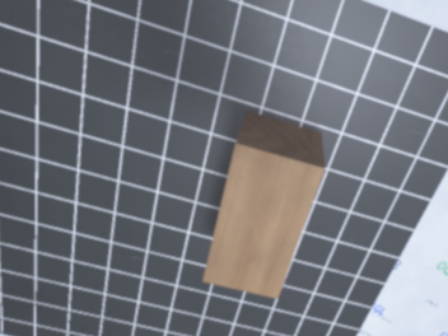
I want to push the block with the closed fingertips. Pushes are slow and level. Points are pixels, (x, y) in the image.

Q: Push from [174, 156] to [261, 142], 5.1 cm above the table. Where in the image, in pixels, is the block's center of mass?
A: [262, 206]

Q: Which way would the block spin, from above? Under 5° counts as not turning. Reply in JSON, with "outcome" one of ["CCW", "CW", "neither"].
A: {"outcome": "CW"}
